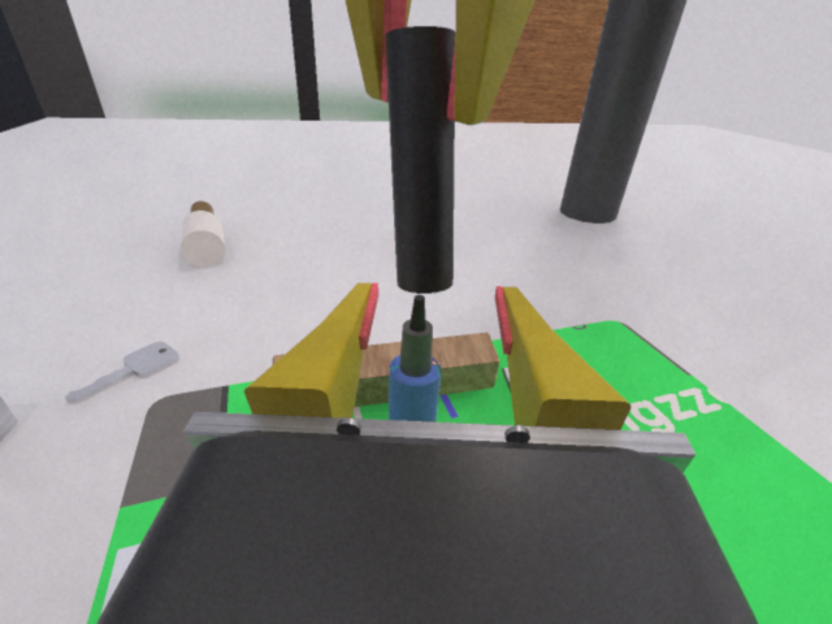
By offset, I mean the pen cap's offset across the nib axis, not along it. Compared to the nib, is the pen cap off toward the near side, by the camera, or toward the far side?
Toward the near side, 9.0 mm.
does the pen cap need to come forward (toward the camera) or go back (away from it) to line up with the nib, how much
back, 9.0 mm
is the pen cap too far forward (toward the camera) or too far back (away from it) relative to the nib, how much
too far forward, 9.0 mm
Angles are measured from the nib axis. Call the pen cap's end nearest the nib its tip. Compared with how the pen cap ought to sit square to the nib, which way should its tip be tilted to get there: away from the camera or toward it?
Away from the camera
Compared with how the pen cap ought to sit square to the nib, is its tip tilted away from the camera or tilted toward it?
Toward it
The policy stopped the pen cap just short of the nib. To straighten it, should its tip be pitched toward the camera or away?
Its tip should be pitched away from the camera.
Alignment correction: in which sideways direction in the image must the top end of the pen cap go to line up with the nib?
Right
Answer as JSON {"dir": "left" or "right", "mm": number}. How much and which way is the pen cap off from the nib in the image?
{"dir": "right", "mm": 1.3}
